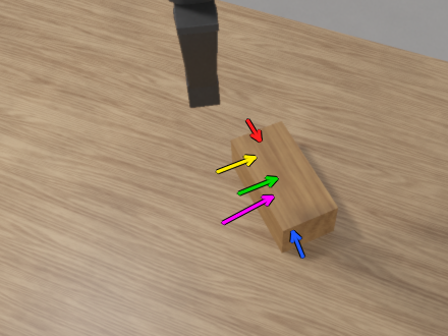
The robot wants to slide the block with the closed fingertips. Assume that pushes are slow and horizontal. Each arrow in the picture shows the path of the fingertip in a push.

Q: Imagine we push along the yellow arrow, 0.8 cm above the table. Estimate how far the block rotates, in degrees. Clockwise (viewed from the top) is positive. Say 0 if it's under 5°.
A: 23
